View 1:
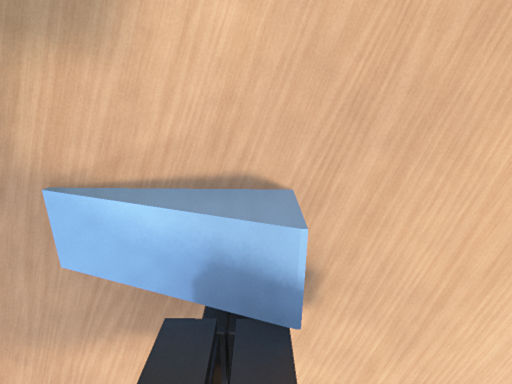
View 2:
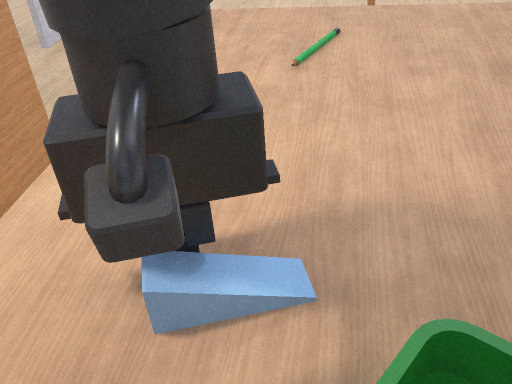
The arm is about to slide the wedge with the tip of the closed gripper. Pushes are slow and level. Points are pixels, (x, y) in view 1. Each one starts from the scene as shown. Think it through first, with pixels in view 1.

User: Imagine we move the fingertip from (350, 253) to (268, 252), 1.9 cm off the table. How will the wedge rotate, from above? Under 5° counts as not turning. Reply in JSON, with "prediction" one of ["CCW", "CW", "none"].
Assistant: Center of mass: (200, 242)
The line of the push goes through the center of mass.
That leaves almost no lever to turn it.
Answer: {"prediction": "none"}

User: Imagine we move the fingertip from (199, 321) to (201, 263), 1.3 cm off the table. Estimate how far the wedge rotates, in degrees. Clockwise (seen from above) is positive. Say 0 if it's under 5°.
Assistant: Center of mass: (200, 242)
Looking along the push, its line passes 0.1 cm right of the center of mass.
That leaves almost no lever to turn it.
Answer: 0

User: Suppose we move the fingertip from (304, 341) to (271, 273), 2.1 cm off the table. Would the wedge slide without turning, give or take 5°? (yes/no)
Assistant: Center of mass: (200, 242)
Looking along the push, its line passes 2.1 cm right of the center of mass.
Pushing on the right turns it counterclockwise.
Answer: no

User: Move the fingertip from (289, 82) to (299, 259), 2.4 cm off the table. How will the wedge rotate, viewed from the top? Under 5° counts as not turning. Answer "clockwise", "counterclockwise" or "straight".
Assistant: Center of mass: (200, 242)
Looking along the push, its line passes 3.5 cm left of the center of mass.
Pushing on the left turns it clockwise.
Answer: clockwise

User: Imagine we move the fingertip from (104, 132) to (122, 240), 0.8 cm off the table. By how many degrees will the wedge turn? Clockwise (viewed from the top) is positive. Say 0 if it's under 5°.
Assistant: Center of mass: (200, 242)
Looking along the push, its line passes 3.2 cm right of the center of mass.
Pushing on the right turns it counterclockwise.
Answer: -38
